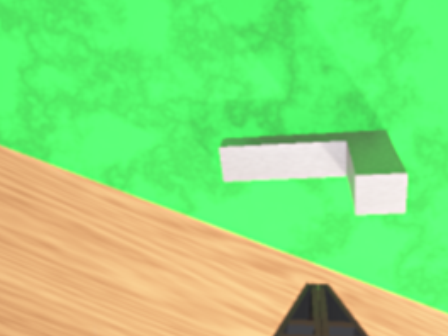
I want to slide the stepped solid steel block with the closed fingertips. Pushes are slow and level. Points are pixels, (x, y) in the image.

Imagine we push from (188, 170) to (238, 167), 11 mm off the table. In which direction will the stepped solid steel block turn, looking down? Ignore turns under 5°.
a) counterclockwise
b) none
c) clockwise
b
